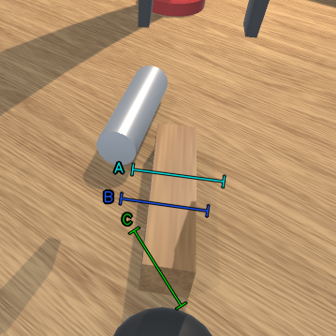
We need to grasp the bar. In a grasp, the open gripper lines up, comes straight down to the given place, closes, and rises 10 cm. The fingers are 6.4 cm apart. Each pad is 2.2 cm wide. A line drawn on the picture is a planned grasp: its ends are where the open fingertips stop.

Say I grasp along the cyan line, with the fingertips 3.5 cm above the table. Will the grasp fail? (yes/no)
yes
